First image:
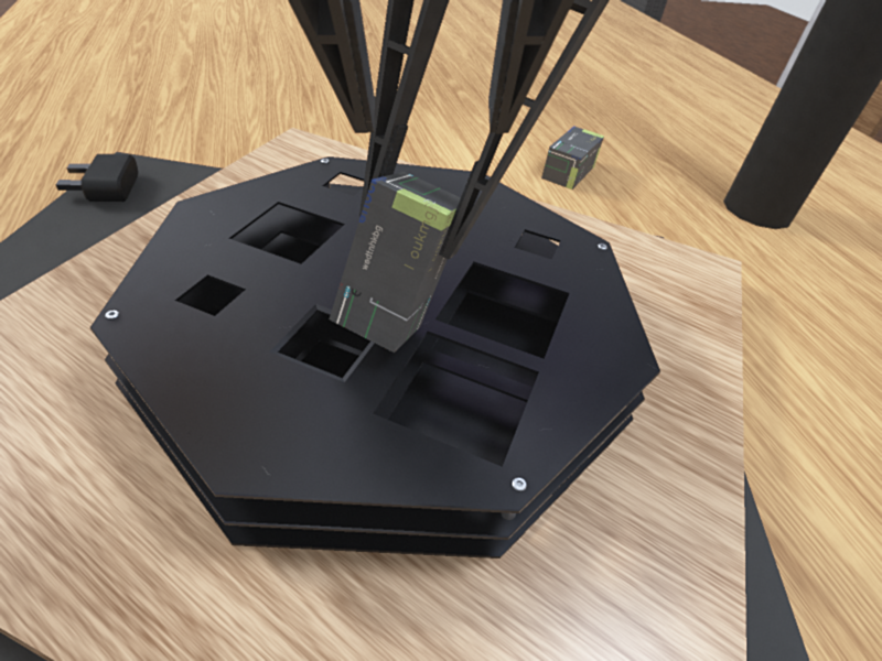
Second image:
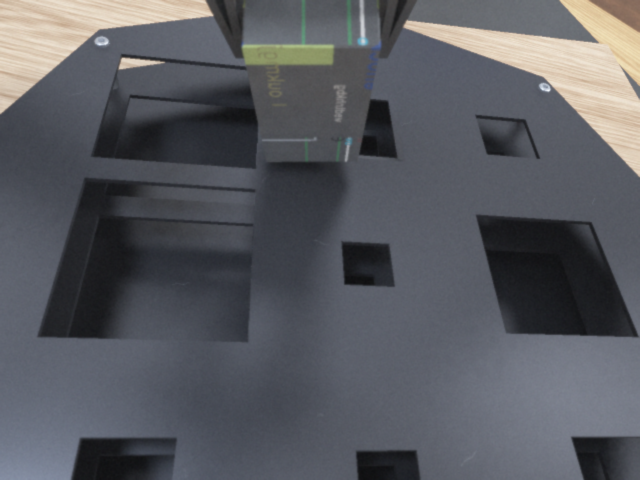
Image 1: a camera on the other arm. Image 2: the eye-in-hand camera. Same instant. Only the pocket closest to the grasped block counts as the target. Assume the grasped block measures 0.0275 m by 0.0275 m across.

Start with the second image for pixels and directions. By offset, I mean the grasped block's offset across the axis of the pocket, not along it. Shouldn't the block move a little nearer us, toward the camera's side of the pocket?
No

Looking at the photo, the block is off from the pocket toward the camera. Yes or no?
Yes

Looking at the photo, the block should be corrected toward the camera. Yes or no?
No

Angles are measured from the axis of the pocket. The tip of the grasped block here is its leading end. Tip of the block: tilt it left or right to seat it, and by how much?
Left by 4°

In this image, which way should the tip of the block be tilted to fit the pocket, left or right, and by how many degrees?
Left, 4 degrees

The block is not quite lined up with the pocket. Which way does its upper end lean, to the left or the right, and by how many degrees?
To the left, 4°

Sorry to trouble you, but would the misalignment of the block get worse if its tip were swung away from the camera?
Yes

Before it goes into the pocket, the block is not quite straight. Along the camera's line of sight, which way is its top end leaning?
Toward the camera

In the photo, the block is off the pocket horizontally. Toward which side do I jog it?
The right side
